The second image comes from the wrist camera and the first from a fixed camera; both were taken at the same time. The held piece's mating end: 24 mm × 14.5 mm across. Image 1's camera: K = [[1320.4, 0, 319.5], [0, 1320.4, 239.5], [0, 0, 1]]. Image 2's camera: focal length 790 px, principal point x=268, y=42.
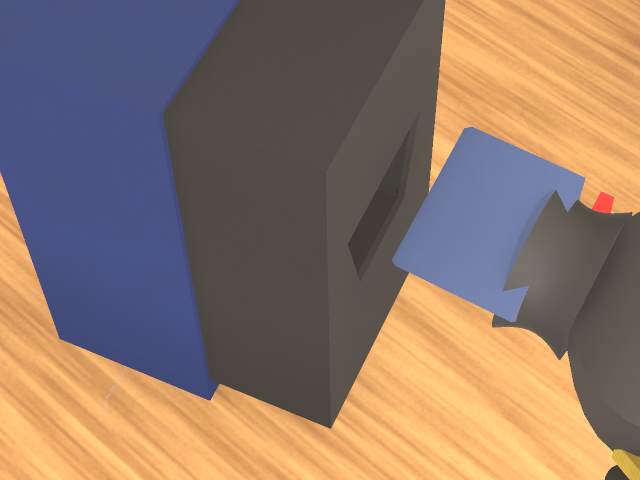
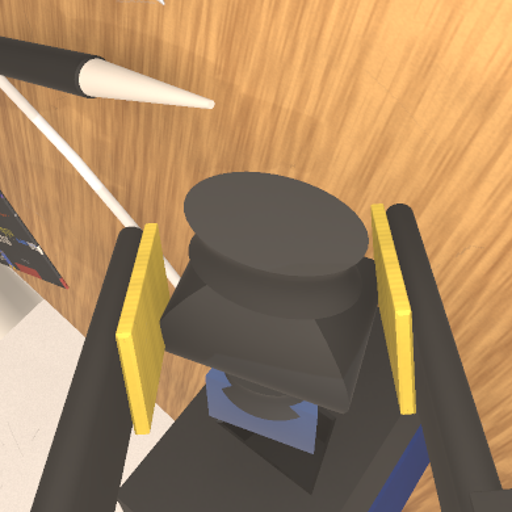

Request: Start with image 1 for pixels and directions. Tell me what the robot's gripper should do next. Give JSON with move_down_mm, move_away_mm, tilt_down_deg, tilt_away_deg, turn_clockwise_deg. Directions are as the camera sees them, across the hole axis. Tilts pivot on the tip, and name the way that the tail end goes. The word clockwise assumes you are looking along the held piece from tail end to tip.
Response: {"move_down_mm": 2.3, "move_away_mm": -1.5, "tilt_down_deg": -6, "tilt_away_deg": 2, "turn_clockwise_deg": 18}
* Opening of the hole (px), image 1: x=383, y=208
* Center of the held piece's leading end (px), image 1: x=431, y=208
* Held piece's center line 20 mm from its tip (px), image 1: x=551, y=265
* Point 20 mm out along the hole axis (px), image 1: x=508, y=252
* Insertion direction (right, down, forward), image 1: [-0.91, -0.34, 0.25]
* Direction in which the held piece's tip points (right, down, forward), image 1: [-0.86, -0.43, 0.27]
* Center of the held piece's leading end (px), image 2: x=271, y=404
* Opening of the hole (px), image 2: x=284, y=425
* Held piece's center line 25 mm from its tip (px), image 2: x=272, y=349
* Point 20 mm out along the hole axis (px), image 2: x=276, y=381
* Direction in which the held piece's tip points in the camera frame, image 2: [0.00, 0.75, 0.66]
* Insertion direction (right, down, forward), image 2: [0.09, 0.77, 0.63]
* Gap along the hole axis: 6.7 mm
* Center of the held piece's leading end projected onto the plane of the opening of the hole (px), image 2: x=274, y=418
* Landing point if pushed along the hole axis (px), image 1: x=390, y=194
